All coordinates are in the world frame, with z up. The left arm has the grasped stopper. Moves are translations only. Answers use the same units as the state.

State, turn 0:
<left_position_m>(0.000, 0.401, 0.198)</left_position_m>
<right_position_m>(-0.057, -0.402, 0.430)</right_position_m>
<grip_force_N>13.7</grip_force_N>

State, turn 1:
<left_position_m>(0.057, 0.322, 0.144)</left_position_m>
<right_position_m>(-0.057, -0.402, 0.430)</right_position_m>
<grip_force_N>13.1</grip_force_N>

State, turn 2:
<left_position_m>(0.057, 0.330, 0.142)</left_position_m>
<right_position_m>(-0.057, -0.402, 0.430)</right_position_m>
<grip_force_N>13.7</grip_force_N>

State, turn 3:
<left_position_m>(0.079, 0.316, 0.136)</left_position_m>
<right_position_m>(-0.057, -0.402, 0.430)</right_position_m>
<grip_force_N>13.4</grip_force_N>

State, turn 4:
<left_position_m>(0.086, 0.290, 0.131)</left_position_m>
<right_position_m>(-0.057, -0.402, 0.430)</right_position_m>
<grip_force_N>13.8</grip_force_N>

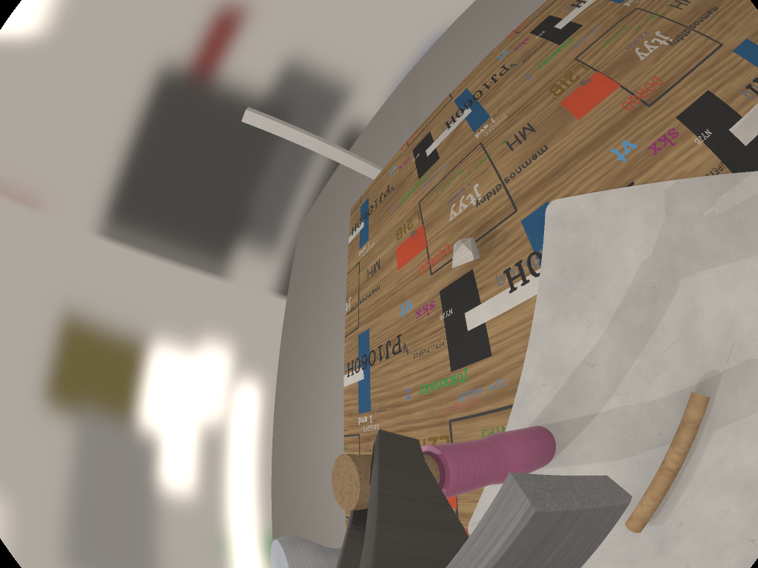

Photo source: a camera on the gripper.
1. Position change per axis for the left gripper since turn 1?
(0.029, -0.032, -0.013)
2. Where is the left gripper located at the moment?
(0.086, 0.290, 0.131)
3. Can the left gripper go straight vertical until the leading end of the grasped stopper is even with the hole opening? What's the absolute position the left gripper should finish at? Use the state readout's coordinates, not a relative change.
(0.086, 0.290, 0.129)
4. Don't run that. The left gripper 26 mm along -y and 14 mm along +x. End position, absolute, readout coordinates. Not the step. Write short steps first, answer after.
Now at (0.086, 0.290, 0.131)
Move by (0.014, -0.026, 0.000)
x: 0.086 + 0.014 = 0.100
y: 0.290 - 0.026 = 0.264
z: 0.131 + 0.000 = 0.131
Answer: (0.100, 0.264, 0.131)
